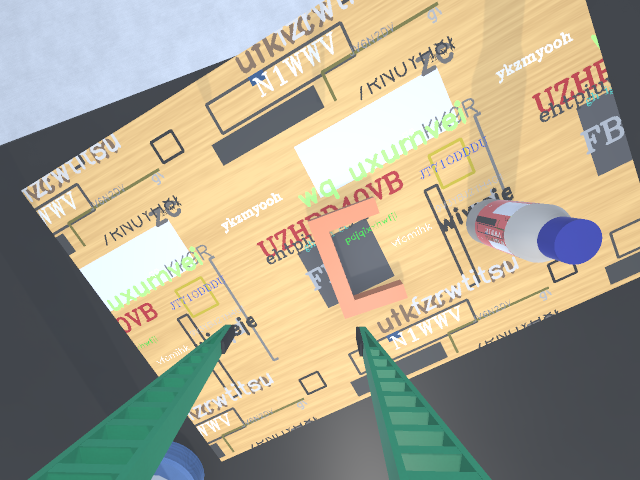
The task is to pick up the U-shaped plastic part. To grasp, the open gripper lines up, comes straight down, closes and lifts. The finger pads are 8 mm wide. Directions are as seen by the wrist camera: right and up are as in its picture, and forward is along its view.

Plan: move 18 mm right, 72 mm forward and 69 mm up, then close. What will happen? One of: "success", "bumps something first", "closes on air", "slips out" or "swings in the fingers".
success

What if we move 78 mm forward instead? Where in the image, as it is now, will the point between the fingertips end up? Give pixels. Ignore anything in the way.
[302, 303]

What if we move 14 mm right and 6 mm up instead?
[316, 322]

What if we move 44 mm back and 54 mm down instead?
[287, 471]

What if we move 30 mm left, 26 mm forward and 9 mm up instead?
[258, 307]

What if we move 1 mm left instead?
[293, 331]

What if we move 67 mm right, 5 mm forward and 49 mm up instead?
[395, 256]

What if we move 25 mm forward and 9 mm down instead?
[298, 332]

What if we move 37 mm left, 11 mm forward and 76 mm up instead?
[243, 215]
